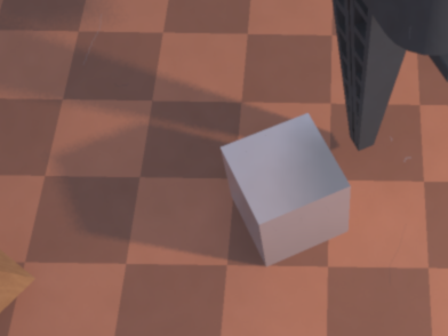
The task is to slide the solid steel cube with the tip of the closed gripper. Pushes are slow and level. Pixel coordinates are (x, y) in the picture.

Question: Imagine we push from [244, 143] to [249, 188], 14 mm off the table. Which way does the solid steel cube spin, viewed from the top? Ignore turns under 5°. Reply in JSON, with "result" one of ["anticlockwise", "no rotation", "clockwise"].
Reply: {"result": "anticlockwise"}
